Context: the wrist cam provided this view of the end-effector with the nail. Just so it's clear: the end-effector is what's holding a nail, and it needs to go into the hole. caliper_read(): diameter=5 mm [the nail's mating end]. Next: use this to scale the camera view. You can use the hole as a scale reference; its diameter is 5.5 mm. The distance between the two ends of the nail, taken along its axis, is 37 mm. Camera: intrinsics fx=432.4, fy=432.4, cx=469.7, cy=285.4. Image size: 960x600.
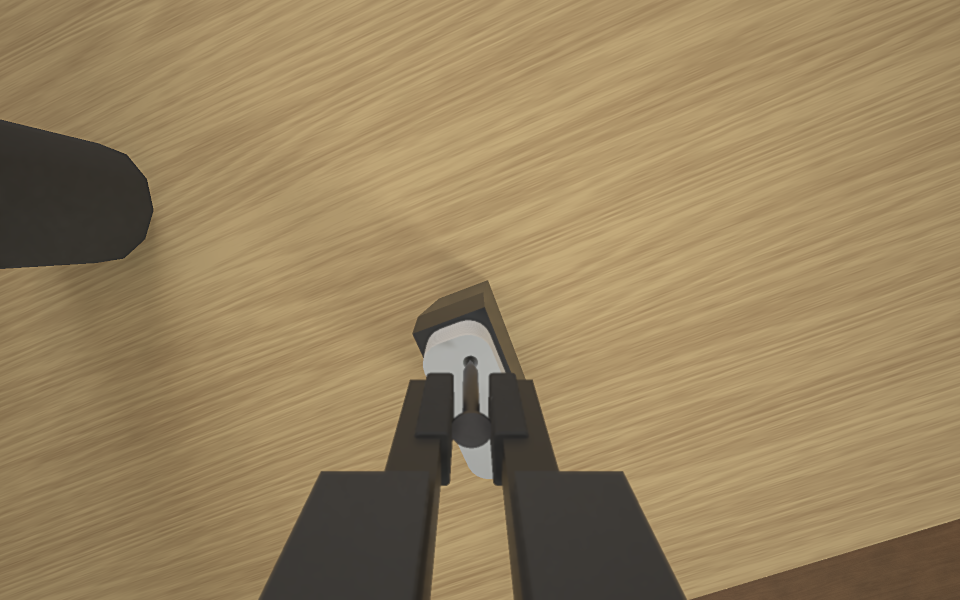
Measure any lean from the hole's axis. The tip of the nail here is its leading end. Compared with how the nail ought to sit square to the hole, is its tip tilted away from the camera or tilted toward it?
Toward it
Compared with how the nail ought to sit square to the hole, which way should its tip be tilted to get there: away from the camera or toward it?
Away from the camera
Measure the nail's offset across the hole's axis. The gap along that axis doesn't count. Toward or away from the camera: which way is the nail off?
Toward the camera
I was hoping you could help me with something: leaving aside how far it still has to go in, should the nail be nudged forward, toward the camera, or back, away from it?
back
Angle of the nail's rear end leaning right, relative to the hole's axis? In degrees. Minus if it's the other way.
0
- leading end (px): x=470, y=361
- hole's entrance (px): x=470, y=362
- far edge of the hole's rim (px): x=470, y=369
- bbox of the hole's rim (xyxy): [462, 355, 478, 369]
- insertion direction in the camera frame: [0.00, -0.28, 0.96]
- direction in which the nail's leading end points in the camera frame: [-0.01, -0.32, 0.95]
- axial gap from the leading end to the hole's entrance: 6.2 mm
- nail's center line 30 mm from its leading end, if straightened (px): x=470, y=410
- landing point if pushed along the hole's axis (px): x=470, y=353
